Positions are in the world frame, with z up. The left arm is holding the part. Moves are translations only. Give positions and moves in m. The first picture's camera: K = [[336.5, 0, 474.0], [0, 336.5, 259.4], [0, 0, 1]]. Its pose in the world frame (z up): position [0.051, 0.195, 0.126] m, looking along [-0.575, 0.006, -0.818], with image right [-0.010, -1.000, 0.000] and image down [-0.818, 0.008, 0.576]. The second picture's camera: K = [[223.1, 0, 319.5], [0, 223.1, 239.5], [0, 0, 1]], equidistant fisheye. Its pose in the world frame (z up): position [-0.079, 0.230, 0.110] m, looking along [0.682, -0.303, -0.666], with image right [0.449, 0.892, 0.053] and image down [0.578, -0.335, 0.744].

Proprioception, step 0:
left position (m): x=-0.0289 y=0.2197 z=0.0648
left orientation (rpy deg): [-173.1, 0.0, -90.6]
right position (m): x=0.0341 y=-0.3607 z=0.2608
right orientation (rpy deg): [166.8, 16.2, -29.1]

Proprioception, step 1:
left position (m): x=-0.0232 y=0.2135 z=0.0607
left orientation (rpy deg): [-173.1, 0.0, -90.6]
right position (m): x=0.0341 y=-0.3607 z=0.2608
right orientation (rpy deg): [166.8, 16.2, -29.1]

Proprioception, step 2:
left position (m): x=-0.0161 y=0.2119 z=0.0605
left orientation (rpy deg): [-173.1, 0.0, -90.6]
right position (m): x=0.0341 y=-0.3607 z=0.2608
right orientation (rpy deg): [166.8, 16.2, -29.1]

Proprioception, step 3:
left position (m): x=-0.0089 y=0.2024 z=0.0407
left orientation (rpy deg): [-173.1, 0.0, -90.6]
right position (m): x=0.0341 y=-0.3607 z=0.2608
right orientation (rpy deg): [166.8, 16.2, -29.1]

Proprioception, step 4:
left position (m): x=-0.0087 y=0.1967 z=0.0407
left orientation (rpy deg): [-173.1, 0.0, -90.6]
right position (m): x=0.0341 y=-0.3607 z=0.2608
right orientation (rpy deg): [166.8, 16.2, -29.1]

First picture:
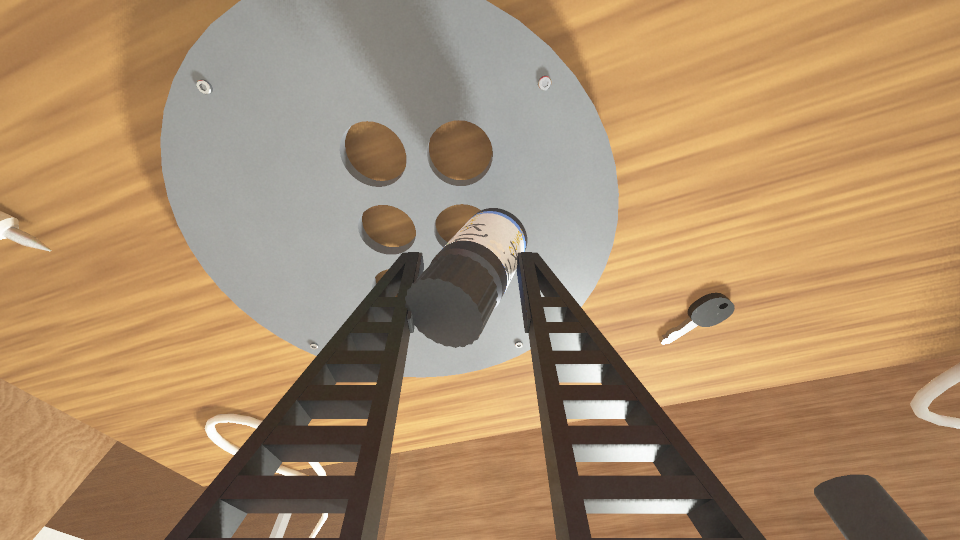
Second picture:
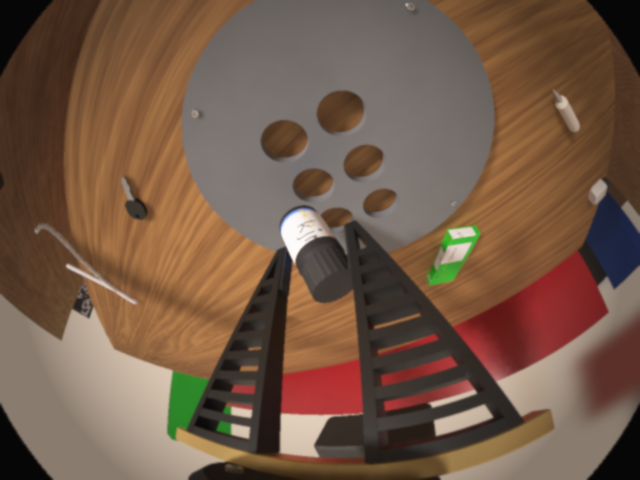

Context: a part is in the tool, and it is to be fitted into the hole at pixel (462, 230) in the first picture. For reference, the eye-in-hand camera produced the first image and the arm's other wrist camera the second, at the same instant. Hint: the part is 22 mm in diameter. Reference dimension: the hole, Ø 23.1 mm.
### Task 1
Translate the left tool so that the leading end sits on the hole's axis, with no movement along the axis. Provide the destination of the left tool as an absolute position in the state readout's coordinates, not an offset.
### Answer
x=-0.0152 y=0.2099 z=0.0407
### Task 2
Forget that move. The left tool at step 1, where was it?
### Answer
x=-0.0232 y=0.2135 z=0.0607
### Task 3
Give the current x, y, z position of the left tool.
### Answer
x=-0.0087 y=0.1967 z=0.0407
